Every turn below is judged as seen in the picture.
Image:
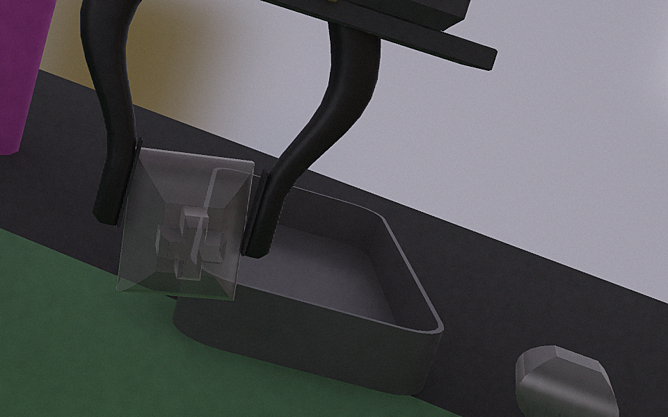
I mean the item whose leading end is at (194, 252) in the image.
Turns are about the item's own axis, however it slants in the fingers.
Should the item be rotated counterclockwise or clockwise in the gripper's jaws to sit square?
Clockwise
